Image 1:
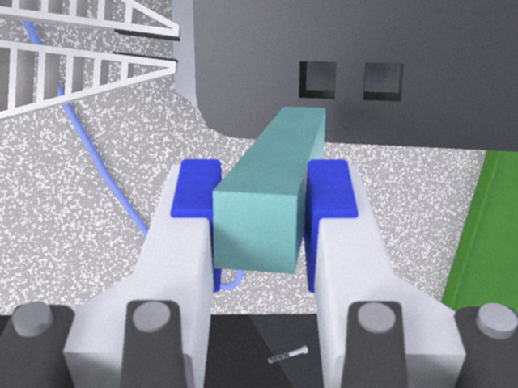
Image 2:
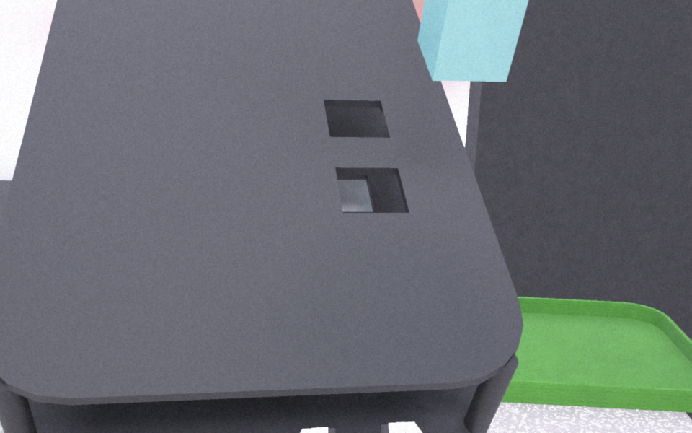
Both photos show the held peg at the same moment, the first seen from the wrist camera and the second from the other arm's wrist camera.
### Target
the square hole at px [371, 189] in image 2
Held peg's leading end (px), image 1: (303, 127)
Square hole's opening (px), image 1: (317, 80)
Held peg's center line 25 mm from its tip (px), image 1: (296, 143)
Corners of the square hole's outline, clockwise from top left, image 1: (299, 61), (336, 61), (334, 99), (298, 98)
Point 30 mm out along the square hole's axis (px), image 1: (308, 90)
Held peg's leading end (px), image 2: (460, 60)
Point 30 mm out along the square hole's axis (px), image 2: (395, 68)
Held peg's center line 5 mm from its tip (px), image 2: (466, 36)
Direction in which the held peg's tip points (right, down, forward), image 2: [-0.10, 0.74, 0.67]
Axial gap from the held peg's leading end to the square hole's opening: 32.6 mm
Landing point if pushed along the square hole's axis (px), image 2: (426, 192)
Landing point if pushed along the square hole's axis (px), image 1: (314, 111)
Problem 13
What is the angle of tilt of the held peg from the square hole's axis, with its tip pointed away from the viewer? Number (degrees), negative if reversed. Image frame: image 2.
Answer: -2
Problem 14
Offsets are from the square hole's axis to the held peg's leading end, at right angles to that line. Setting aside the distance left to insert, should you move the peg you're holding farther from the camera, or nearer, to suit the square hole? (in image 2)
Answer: Nearer
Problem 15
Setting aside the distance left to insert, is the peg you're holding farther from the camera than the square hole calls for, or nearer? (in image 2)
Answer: Farther
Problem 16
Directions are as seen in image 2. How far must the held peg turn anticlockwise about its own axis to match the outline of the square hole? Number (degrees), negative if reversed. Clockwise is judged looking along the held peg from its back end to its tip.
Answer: 0
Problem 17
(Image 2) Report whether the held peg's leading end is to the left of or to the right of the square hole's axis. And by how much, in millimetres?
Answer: Right, 11.2 mm
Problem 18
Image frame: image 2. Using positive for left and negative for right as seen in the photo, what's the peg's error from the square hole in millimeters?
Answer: -11.2 mm
